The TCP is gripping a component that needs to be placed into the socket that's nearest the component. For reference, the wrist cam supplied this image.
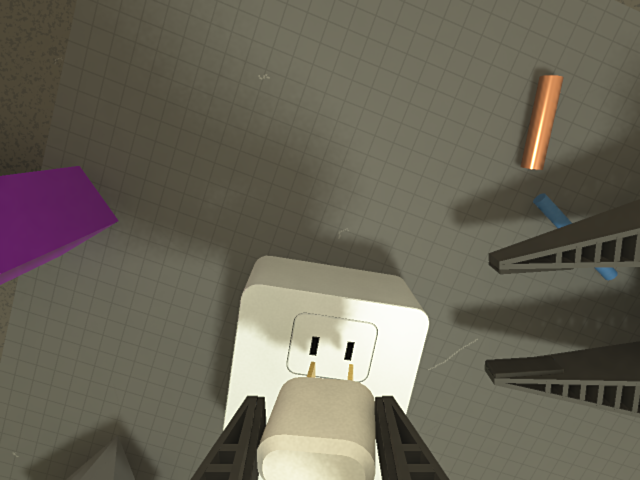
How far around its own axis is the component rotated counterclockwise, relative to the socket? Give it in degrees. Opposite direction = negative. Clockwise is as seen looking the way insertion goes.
10.0

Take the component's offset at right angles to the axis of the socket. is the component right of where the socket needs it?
no

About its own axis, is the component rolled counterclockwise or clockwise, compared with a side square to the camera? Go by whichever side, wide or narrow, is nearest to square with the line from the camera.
Counterclockwise

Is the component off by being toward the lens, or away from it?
Away from the lens, 2.3 mm.

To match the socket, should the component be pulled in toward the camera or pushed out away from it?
Pulled in

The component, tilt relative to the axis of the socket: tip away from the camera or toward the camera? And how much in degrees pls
Away, 2.0°

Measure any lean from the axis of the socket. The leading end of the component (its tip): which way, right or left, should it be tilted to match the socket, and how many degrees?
Left, 8.8°

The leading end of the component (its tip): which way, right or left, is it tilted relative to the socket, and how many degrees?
Right, 8.8°
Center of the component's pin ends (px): (332, 370)
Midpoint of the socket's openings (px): (331, 348)
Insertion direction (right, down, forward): [-0.03, -0.24, 0.97]
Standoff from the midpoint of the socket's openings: 10.6 mm
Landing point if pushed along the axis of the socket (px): (330, 354)
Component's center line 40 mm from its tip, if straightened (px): (341, 462)
